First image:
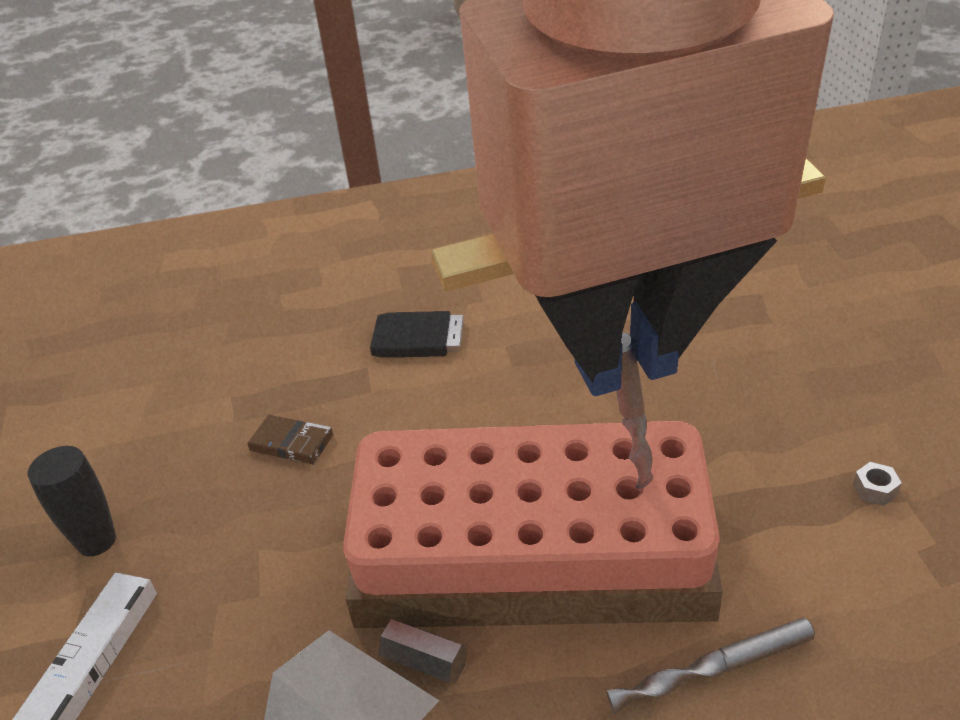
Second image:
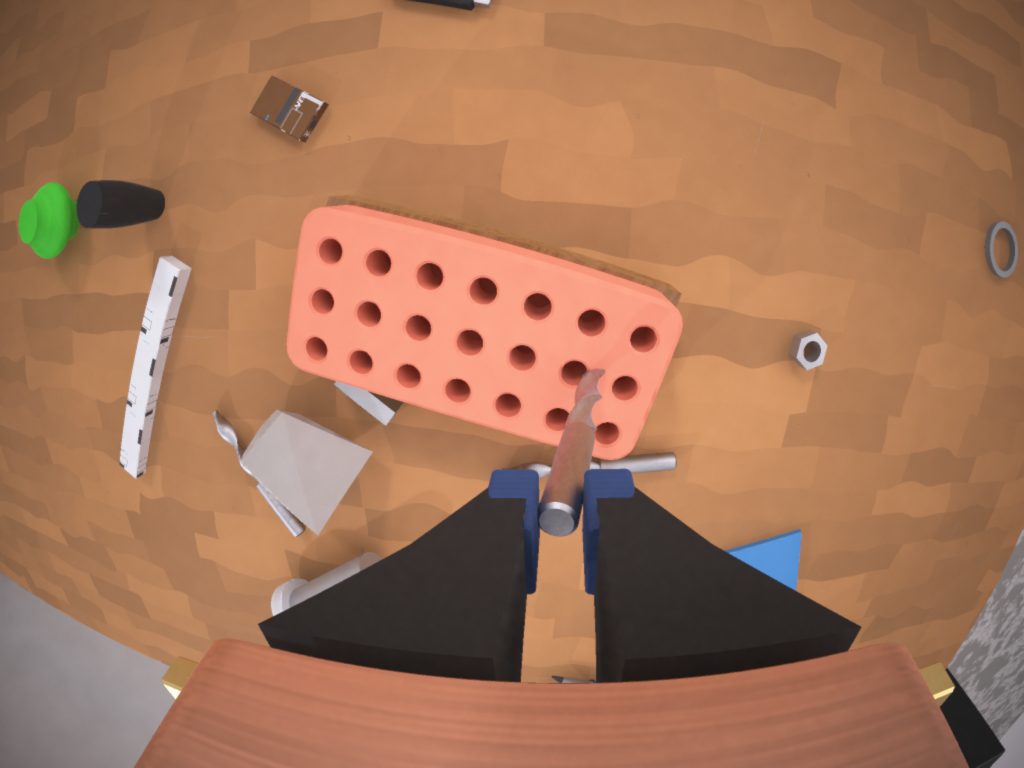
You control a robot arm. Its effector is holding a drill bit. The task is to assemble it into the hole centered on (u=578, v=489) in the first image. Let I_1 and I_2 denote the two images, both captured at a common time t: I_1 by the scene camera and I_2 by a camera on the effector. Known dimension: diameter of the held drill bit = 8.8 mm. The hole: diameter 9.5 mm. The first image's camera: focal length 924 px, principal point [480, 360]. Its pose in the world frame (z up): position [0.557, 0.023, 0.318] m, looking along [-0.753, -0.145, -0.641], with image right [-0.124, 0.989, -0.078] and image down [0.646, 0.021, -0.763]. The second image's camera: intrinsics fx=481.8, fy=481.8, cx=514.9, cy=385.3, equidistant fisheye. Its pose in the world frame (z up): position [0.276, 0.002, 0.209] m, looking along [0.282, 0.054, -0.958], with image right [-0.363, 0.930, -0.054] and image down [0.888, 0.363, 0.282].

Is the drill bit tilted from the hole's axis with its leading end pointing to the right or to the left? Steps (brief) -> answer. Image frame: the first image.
Leading end at [644, 481]
50 mm back along its center line: [631, 402]
If it were straight, that would be at [651, 396]
The difference has a component of 20.2 px to the left
At about 2.91 px/mm, that's 20.2 / 2.91 = 6.9 mm
Its rear end leans asin(6.9 / 50) = 8° that way, so its leading end points to the right
Answer: Right
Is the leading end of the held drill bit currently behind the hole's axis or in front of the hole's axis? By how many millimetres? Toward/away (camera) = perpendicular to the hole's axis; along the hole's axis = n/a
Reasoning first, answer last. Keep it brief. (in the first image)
The first image: leading end at [644, 481], hole at [578, 489]
The second image: leading end at [593, 374], hole at [522, 358]
Let g be the gap along the axis, d the offset away from the first image's camera, and s the offset to the right in the first image
s ≈ 25.1 mm
In the first image it looks 3.2 mm out along the axis: 0.58 g + 0.81 d - 0.05 s = 3.2
In the second image it looks 0.0 mm out along the axis: 0.33 g - 0.93 d + 0.17 s = 0.0
Solving: g = 0.9 mm, d = 4.9 mm
Answer: 4.9 mm behind
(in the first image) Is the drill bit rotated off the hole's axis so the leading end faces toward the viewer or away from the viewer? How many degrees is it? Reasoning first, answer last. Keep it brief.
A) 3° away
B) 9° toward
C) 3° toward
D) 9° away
Leading end at [644, 481]
50 mm back along its center line: [631, 402]
If it were straight, that would be at [651, 396]
The difference has a component of 6.5 px toward the viewer
At about 2.16 px/mm, that's 6.5 / 2.16 = 3.0 mm
Its rear end leans asin(3.0 / 50) = 3° that way, so its leading end points away from the viewer
Answer: A
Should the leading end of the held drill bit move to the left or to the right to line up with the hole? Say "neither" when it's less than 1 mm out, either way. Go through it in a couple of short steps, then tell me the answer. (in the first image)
Leading end at [644, 481], hole at [578, 489]
Gap along the axis ≈ 0.8 mm
Pushed straight in, it lands at [644, 482]
Its miss has a component of 65.4 px to the right
Scale that way ≈ 2.6 px/mm
Offset = 65.4 / 2.6 = 25.2 mm
Answer: Left
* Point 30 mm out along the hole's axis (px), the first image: [578, 441]
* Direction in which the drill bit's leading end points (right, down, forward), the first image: [0.23, 0.64, 0.73]
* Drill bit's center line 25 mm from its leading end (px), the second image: [586, 403]
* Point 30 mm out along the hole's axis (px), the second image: [514, 392]
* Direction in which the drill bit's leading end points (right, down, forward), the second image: [0.23, -0.37, 0.90]
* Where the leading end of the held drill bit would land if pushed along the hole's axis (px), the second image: [593, 373]
